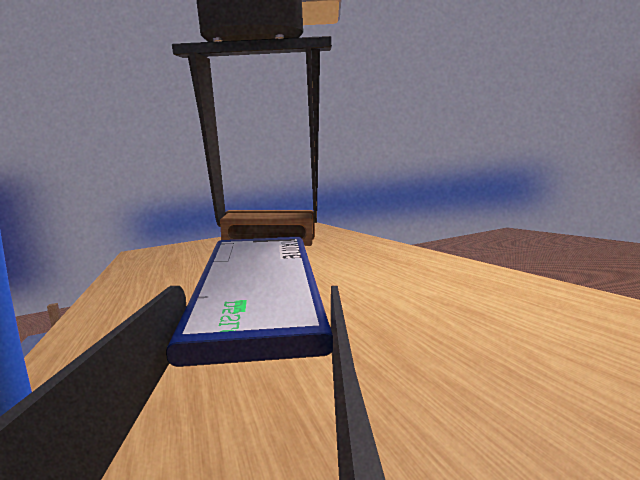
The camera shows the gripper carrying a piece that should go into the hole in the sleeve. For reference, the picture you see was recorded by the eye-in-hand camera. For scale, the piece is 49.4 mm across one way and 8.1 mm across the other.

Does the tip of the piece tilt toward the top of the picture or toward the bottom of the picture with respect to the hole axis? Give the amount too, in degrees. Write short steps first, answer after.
Tip at (260, 245)
50 mm back along its center line: (257, 274)
If it were straight, that would be at (244, 273)
The difference has a component of 1.7 px toward the bottom of the picture
At about 2.1 px/mm, that's 1.7 / 2.1 = 0.8 mm
Its tail end leans asin(0.8 / 50) = 1° that way, so its tip points toward the top of the picture
=> Up, 1°

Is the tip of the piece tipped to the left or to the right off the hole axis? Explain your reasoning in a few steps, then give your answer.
Tip at (260, 245)
50 mm back along its center line: (257, 274)
If it were straight, that would be at (244, 273)
The difference has a component of 12.9 px to the right
At about 2.2 px/mm, that's 12.9 / 2.2 = 5.9 mm
Its tail end leans asin(5.9 / 50) = 7° that way, so its tip points to the left
=> Left

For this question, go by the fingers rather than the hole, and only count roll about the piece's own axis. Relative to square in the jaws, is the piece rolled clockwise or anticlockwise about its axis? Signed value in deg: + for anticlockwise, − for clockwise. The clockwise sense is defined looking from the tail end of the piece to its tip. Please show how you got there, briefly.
Across its tip, its midline runs from (216, 247) to (302, 243)
Square in the fingers, that would run from (216, 246) to (302, 243)
So it's rolled about 1° anticlockwise
=> 1

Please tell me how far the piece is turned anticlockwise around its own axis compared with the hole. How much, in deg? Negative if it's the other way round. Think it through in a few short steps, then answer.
Across its tip, its midline runs from (216, 247) to (302, 243)
Matched to the hole, that would run from (216, 246) to (302, 243)
So it's rolled about 1° anticlockwise
=> 1

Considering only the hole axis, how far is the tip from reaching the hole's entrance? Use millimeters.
Unclear when looking along the axis: probably 21 to 49 mm. A side view would settle it.

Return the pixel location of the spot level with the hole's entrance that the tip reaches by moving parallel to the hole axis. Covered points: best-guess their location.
(266, 232)
